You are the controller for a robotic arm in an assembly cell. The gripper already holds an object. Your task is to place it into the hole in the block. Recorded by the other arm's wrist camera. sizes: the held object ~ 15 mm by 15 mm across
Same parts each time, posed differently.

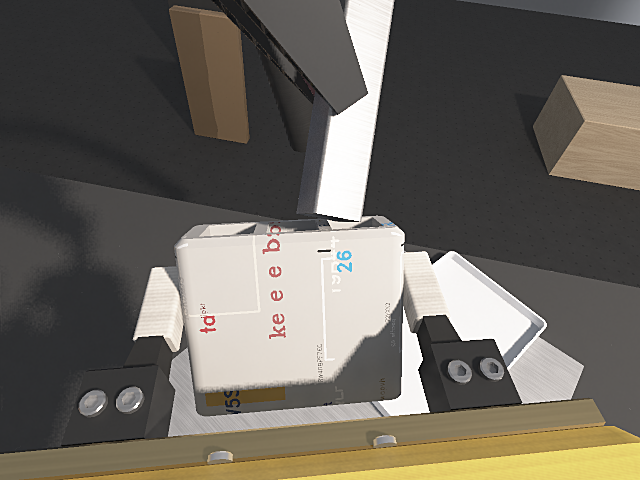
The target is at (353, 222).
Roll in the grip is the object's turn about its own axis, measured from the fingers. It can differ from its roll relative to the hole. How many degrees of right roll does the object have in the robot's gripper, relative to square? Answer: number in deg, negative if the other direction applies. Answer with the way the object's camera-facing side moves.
16
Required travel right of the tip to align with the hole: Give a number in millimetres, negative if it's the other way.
7.8
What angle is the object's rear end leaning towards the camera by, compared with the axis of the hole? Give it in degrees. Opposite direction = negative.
-16

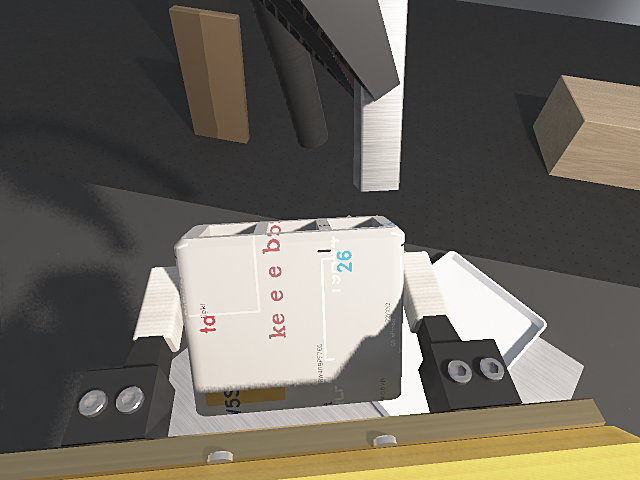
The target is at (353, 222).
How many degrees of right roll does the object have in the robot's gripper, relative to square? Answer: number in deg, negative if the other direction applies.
0
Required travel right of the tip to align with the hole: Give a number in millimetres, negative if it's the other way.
-7.6
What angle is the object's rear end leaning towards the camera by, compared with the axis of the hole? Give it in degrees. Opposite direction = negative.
7
